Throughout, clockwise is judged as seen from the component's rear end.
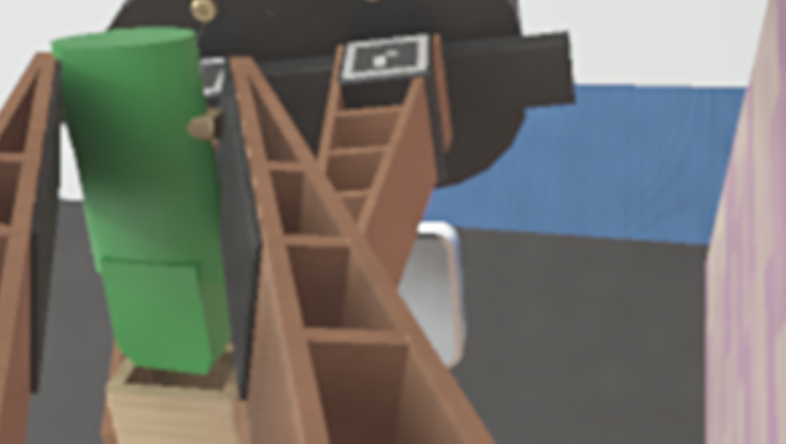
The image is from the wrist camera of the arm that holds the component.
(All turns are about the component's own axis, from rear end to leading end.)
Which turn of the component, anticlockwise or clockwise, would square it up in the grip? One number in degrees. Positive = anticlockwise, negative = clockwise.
28
